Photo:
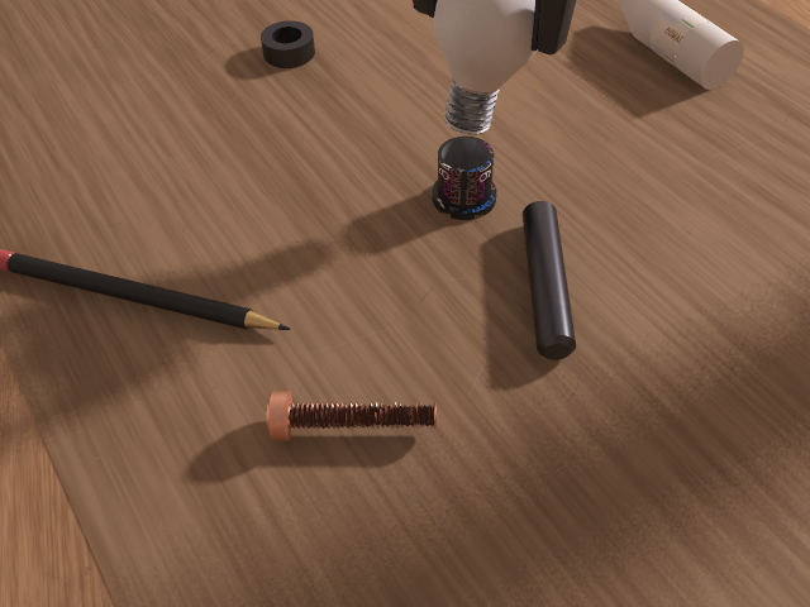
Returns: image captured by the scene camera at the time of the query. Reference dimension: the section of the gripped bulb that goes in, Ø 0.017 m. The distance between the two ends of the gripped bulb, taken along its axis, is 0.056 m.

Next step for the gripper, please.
Tilt the gripped bulb's rear end 10° to the left and 7° toward the viewer, pivoting on its leading end. Shift the gripped bulb 1 mm toward the viewer. Then slide it straight in.
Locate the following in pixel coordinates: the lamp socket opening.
(465, 153)
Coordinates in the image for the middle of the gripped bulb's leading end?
(466, 122)
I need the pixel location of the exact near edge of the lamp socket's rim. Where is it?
(465, 169)
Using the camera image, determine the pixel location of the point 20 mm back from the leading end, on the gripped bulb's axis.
(478, 71)
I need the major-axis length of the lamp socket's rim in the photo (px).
48
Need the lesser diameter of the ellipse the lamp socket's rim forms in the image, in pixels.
31
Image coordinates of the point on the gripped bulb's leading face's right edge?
(488, 126)
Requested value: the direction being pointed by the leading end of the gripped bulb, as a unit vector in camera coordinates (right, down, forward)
[-0.15, 0.73, 0.67]
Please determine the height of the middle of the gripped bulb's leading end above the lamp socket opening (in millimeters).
13
